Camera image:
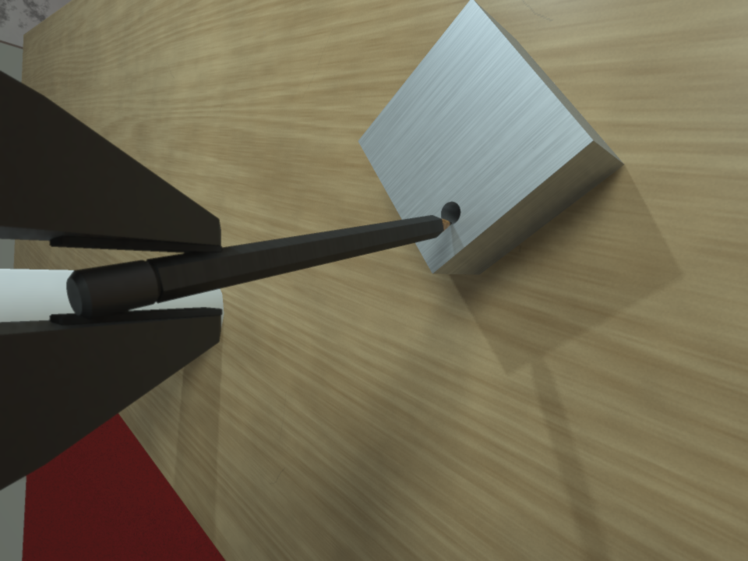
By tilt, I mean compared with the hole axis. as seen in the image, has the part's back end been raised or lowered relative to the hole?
it's been lowered.

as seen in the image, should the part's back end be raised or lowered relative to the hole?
it should be raised.

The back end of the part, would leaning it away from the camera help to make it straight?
Yes

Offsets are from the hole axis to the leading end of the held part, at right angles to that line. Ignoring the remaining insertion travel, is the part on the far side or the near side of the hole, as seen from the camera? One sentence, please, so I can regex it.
It is on the near side.

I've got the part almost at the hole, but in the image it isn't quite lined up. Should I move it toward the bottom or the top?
top

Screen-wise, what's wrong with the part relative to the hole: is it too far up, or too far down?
It's too far down on the screen.

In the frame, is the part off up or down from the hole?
down
